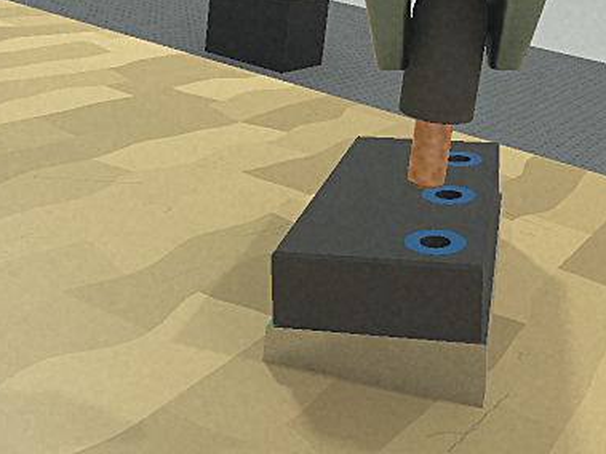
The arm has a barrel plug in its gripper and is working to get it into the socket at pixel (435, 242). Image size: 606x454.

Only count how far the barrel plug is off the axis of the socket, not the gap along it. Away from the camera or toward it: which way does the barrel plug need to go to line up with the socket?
away
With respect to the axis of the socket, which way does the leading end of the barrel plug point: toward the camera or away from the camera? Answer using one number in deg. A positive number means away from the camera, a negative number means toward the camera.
0
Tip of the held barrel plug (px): (425,184)
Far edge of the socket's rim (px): (435,235)
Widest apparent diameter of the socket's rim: 32 px
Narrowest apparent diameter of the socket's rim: 13 px
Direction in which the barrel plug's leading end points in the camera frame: [-0.13, 0.97, 0.21]
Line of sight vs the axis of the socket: 67 degrees
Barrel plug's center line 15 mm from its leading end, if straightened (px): (425,85)
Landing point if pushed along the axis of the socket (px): (423,328)
